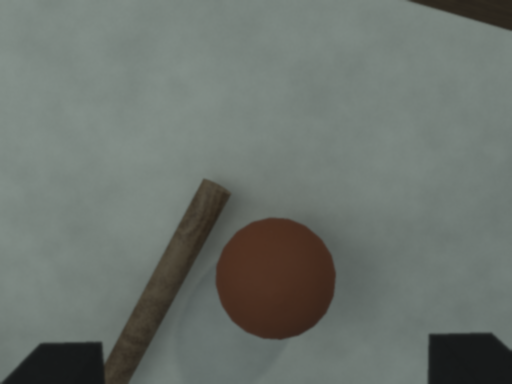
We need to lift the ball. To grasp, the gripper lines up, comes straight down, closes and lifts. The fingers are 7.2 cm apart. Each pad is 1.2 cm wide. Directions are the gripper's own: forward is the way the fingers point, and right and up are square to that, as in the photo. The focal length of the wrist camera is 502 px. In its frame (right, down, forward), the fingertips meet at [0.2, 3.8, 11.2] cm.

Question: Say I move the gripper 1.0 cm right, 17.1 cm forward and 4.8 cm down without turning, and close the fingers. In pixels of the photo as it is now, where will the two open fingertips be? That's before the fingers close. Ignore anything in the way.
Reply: [218, 301] and [343, 298]

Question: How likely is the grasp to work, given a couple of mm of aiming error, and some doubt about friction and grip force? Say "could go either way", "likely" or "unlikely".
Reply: could go either way

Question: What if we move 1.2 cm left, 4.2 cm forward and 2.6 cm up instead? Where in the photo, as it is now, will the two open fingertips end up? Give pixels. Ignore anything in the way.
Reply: [102, 218] and [343, 211]
